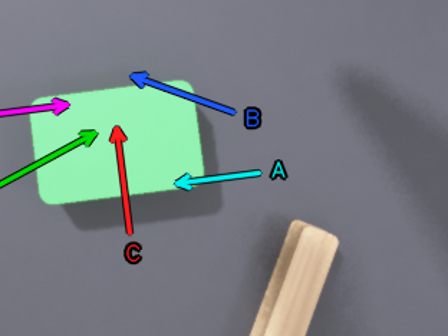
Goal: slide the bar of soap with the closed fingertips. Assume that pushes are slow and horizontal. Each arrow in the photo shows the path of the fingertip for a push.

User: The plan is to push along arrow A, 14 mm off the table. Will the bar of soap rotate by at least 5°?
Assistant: Yes.
